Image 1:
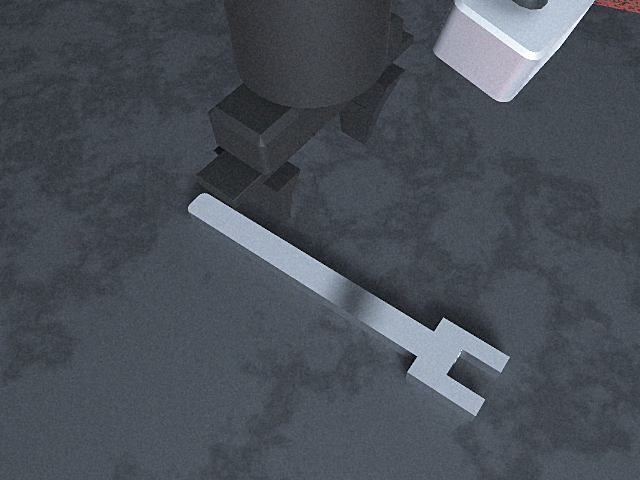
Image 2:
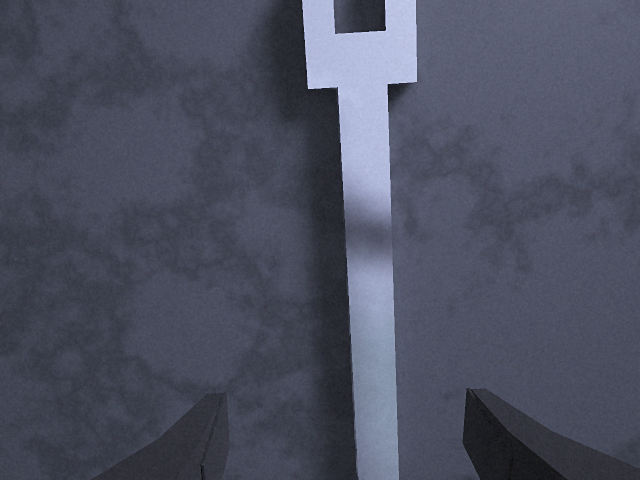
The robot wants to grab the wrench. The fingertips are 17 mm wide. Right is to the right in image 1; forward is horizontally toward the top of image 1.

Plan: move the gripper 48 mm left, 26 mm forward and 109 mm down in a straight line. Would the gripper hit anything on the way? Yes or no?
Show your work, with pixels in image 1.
Path of the gripper's tip: (317, 172) to (257, 239)
Height above the table: 95 mm to -14 mm
After 107 mm, a finger hits the table at (223, 257).
Answer: Yes
